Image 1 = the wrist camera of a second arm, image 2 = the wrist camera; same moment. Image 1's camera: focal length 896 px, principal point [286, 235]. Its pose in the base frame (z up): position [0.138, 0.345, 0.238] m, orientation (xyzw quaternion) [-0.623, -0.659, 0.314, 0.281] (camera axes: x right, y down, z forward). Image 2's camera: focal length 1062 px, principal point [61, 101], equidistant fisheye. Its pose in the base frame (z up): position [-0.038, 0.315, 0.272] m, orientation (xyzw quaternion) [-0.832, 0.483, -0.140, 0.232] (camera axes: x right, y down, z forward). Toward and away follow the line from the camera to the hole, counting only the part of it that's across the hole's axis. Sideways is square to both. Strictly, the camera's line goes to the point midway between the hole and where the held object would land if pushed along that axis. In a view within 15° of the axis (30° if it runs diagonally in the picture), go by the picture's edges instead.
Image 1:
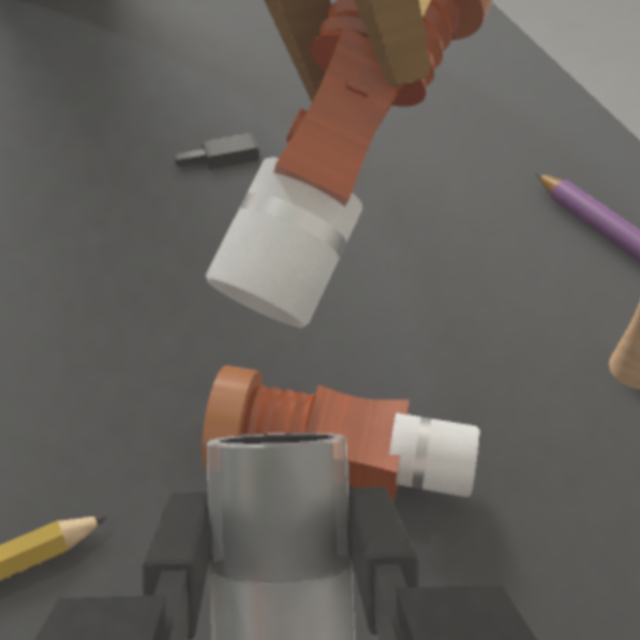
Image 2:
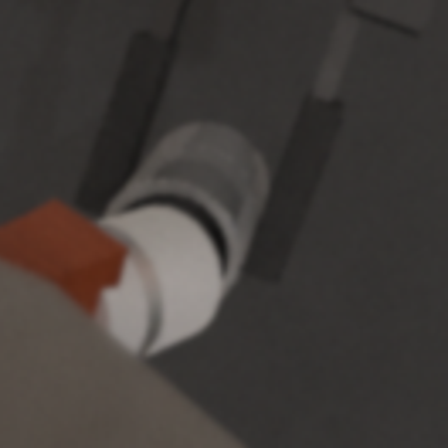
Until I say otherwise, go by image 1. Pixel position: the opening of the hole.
[276, 438]
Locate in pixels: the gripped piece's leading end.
[255, 303]
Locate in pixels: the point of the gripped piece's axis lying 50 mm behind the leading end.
[368, 70]
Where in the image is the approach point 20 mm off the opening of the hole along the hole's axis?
[272, 330]
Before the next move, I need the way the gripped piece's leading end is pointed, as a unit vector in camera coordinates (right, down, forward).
[-0.43, 0.88, -0.21]
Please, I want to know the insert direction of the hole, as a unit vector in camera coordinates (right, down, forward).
[0.04, 0.99, -0.14]
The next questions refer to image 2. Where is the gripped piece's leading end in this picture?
[170, 271]
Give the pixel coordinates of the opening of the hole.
[168, 251]
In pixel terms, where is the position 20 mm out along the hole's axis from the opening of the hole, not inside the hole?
[142, 297]
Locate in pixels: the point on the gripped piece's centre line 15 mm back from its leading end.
[102, 295]
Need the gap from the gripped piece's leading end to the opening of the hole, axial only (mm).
24.6 mm
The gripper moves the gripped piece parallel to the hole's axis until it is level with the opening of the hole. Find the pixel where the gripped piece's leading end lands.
[199, 216]
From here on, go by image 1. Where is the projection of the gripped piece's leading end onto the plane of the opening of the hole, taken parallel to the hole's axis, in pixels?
[259, 443]
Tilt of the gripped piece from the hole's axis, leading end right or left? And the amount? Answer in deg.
Left, 28 degrees
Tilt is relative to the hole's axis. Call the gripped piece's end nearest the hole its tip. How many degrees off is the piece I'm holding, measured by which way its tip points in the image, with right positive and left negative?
-28°
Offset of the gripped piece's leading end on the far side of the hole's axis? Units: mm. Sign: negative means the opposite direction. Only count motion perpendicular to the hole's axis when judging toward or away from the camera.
-8.2
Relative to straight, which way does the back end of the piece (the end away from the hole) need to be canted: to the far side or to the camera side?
Camera side
